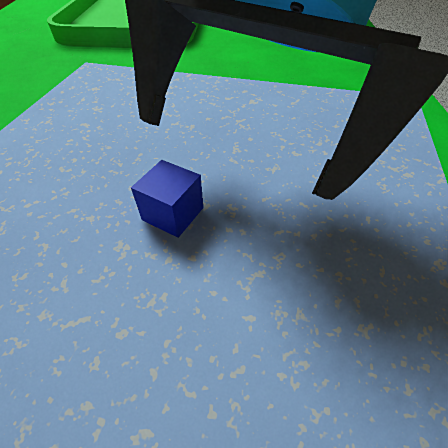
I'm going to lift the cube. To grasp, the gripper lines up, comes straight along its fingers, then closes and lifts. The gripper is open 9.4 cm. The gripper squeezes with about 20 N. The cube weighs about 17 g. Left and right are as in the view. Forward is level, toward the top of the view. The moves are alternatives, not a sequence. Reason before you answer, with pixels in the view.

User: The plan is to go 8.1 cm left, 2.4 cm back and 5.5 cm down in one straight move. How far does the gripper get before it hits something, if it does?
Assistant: Path of the gripper's tip: (224, 155) to (87, 257)
Height above the table: 4.2 cm to -1.3 cm
After 7.3 cm, a finger hits the table at (71, 197).
Answer: About 7.3 cm

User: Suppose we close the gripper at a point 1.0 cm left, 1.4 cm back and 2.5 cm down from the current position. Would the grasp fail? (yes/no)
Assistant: Open fingertips: (142, 176) and (286, 251)
Their height above the table: 1.7 cm
Way in: clear.
The fingers overlap it by 1.4 cm from their tips.
Width at the pads: 2.7 cm
Once gripped, the pads press on it head-on.
Weight: about 17 g
Center of mass: (169, 198)
The pads can hold that.
Answer: no

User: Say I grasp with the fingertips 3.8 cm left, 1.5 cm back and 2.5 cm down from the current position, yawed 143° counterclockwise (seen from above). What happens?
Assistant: Open fingertips: (140, 158) and (171, 288)
Their height above the table: 1.7 cm
Way in: clear.
The fingers overlap it by 1.3 cm from their tips.
They meet a corner or a slope.
That's too steep for friction to hold.
Answer: It slips out as the fingers close.
